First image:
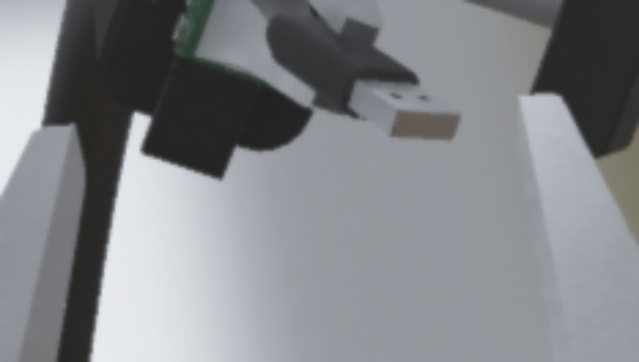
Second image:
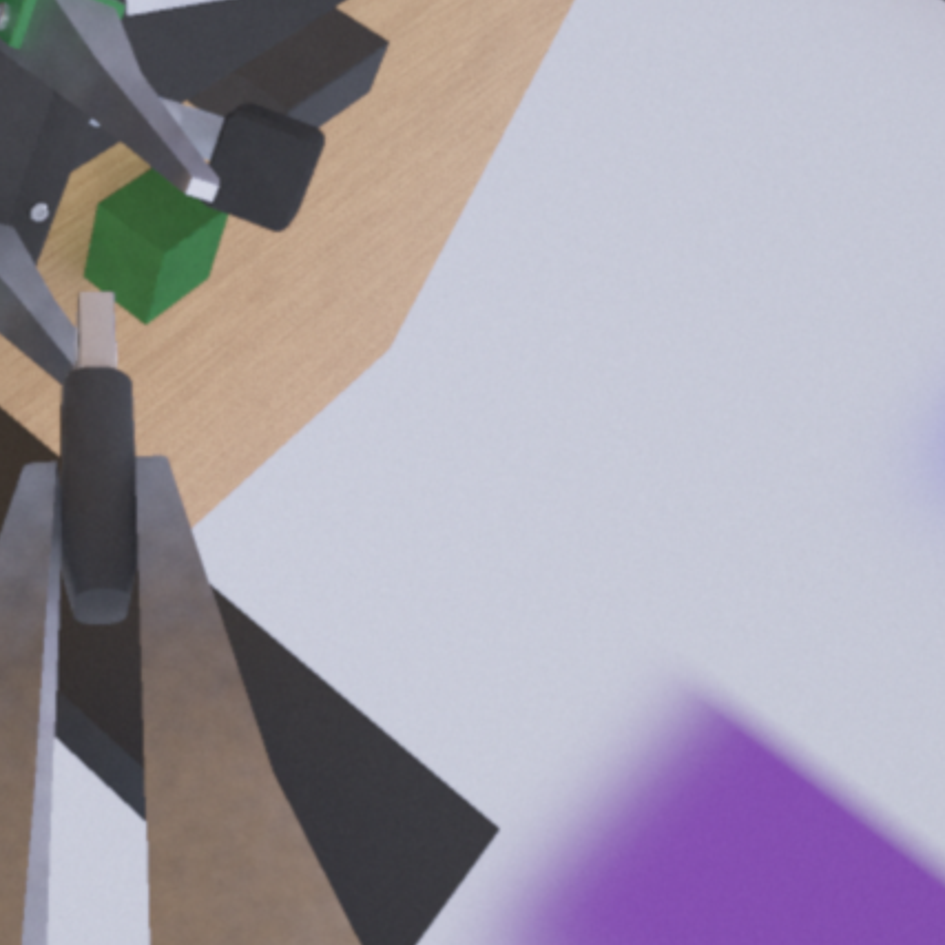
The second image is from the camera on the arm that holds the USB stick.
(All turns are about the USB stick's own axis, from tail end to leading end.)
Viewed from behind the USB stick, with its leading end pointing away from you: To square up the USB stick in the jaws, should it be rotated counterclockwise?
yes

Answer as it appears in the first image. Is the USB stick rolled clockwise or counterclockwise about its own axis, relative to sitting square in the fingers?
counterclockwise

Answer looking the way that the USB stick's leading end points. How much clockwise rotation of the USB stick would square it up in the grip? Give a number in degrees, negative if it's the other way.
-8

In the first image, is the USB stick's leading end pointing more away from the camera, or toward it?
toward

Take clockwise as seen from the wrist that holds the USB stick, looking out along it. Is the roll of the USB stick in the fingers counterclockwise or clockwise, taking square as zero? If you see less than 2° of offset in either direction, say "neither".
clockwise
